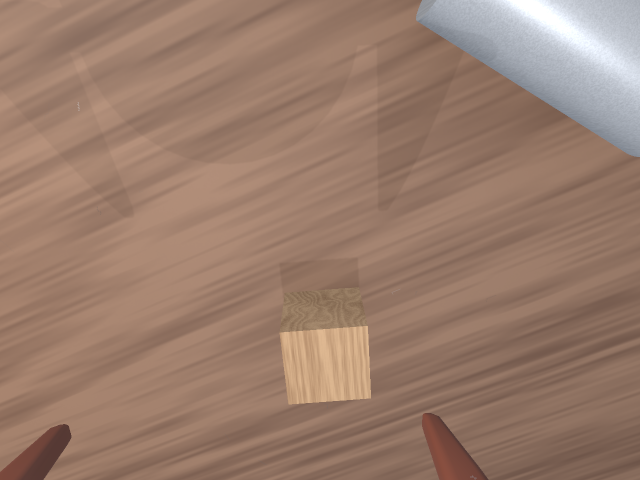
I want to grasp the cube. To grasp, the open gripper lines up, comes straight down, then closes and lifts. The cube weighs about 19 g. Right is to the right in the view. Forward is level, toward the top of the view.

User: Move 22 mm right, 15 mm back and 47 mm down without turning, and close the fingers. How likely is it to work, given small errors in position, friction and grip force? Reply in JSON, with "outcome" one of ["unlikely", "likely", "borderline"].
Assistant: {"outcome": "borderline"}
